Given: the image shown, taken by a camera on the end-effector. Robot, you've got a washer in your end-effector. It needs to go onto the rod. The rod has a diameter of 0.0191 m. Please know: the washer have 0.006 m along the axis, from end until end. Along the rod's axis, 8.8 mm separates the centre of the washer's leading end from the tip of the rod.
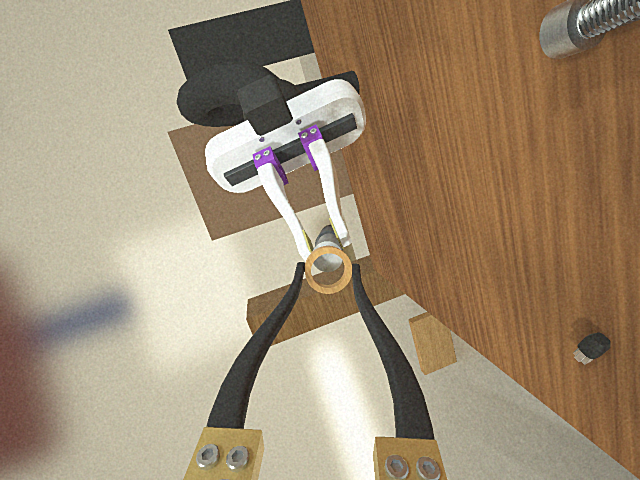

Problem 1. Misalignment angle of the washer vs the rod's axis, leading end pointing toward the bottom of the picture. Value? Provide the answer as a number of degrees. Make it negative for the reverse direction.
-3

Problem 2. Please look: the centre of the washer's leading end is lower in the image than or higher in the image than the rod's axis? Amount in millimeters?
Lower, 5.4 mm

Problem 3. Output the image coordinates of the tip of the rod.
(327, 256)

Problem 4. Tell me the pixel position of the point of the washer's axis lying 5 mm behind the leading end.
(328, 270)

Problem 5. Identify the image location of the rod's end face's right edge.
(342, 257)

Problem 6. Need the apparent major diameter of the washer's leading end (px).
46 px

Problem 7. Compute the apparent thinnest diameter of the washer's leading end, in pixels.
44 px

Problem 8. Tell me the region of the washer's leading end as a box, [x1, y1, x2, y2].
[304, 245, 350, 290]

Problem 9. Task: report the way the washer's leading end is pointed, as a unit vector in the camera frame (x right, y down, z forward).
[-0.09, -0.14, 0.99]

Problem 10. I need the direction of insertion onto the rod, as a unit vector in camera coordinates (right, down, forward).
[0.05, -0.10, 0.99]

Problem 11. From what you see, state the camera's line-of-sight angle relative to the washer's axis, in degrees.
15°

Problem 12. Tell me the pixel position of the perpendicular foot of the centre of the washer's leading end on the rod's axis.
(326, 259)

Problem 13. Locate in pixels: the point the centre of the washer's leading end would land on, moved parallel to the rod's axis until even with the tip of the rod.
(327, 265)

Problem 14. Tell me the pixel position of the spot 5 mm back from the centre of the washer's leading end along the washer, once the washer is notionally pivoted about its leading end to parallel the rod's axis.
(327, 270)
